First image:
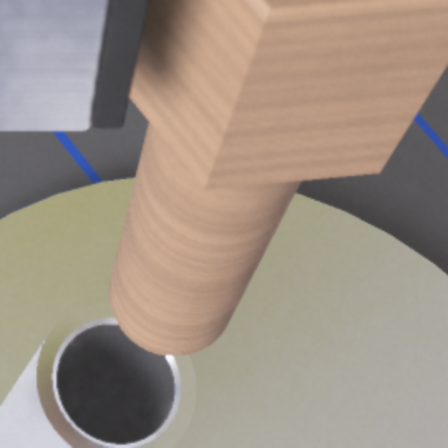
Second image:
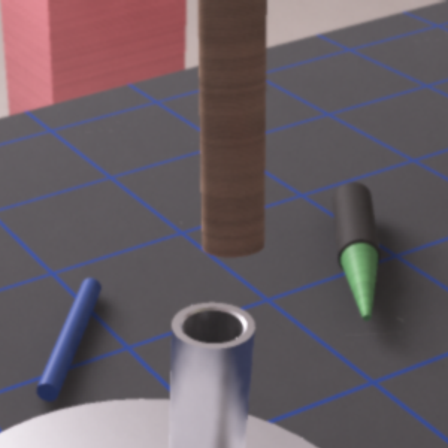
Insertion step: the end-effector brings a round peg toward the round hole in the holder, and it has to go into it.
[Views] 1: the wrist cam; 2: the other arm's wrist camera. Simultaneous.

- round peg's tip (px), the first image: (171, 293)
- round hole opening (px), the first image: (116, 381)
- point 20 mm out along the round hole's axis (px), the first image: (167, 321)
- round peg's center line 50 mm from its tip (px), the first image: (241, 106)
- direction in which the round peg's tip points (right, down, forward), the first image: [0.00, 0.43, 0.90]
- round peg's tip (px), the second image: (233, 246)
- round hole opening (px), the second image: (213, 325)
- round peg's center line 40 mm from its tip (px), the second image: (232, 30)
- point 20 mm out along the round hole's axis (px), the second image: (217, 239)
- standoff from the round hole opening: 19.0 mm
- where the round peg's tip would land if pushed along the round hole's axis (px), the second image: (228, 328)
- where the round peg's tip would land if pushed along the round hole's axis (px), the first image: (124, 352)

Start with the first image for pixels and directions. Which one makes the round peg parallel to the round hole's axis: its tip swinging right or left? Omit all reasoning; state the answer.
left

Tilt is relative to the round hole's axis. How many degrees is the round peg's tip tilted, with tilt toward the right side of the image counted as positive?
10°

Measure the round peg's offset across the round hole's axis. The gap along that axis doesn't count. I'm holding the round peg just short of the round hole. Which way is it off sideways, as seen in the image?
Right.

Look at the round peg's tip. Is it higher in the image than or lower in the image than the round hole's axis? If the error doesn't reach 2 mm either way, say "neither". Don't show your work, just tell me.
higher

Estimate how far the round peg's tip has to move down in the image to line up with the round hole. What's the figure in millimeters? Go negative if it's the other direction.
3.1

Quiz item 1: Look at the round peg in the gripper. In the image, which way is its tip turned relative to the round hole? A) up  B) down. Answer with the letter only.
A

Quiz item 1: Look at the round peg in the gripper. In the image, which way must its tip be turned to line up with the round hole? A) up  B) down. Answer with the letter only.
B

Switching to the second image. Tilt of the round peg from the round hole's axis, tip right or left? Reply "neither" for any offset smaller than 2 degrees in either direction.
right

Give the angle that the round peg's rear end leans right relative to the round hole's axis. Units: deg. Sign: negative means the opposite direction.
-4
